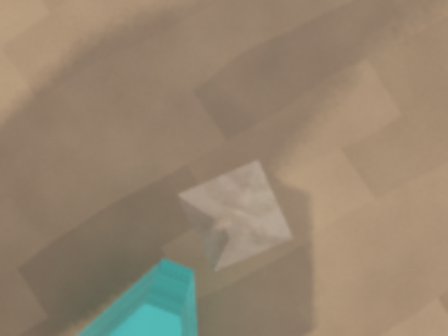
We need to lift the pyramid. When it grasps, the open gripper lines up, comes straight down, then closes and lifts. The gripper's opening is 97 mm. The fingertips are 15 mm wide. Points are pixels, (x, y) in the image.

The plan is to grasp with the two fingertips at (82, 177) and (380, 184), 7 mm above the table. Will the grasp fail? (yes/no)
yes
